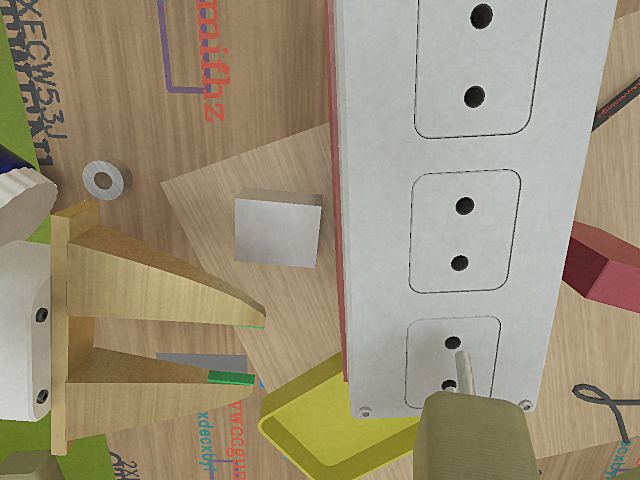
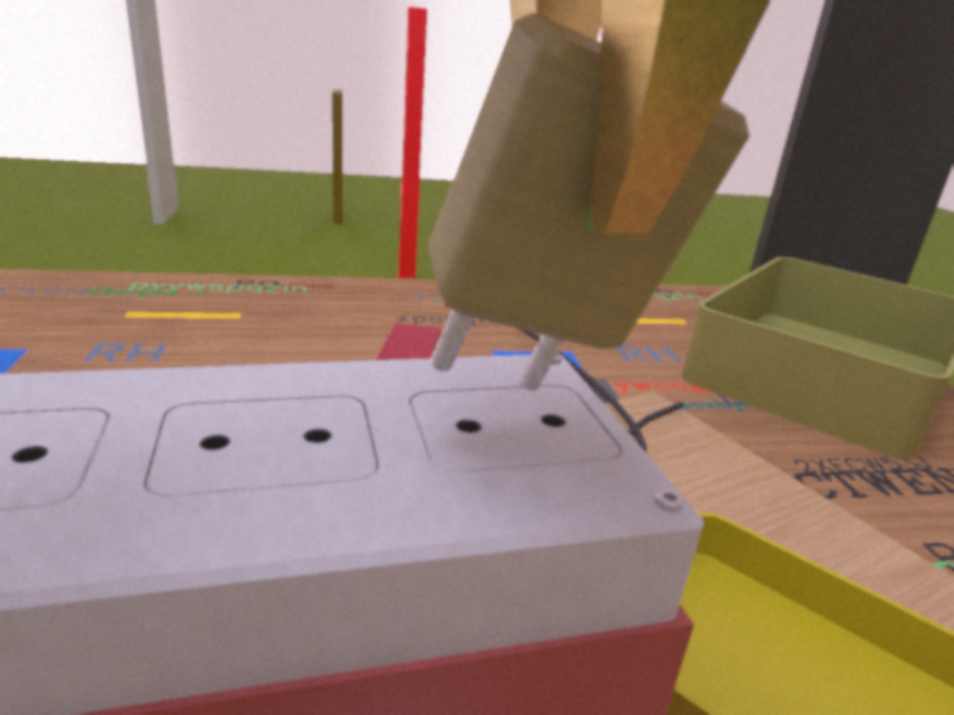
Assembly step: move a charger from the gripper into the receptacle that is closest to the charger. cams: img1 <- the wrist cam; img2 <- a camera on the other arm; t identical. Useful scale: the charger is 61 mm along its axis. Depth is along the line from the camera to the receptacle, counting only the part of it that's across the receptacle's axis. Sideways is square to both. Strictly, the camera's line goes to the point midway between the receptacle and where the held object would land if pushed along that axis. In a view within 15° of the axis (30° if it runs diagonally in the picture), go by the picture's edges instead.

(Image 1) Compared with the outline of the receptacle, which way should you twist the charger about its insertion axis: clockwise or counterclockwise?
Twist it counterclockwise.
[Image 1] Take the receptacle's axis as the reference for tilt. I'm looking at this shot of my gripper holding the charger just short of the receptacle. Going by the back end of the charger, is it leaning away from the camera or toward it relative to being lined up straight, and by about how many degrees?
Away from the camera, 9°
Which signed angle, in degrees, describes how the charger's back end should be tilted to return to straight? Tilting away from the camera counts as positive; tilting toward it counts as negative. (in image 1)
-9°
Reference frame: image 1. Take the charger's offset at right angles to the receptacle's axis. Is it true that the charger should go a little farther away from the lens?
Yes
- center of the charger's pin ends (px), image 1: x=456, y=372
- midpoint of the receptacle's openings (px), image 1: x=450, y=364
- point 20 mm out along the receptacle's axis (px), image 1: x=470, y=408
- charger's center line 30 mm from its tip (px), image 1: x=467, y=472
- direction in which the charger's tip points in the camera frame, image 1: [0.18, -0.59, 0.78]
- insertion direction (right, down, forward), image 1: [0.00, -0.37, 0.93]
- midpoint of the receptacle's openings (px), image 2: x=511, y=423
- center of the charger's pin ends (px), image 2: x=484, y=376
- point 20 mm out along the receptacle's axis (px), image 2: x=522, y=337
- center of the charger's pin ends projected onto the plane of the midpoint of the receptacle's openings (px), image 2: x=479, y=432
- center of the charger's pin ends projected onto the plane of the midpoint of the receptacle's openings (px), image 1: x=444, y=346
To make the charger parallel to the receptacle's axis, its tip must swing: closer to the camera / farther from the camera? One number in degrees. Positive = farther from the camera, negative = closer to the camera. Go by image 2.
-6
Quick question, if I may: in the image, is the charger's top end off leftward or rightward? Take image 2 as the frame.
It is off 17° rightward.
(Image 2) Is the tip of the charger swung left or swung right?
It's swung left.
